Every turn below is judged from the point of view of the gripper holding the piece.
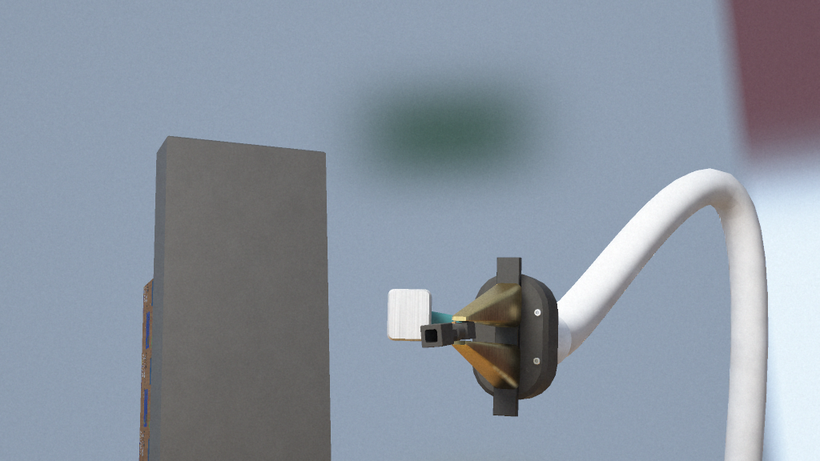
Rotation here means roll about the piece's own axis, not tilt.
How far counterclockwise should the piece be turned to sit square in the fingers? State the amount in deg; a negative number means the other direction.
6
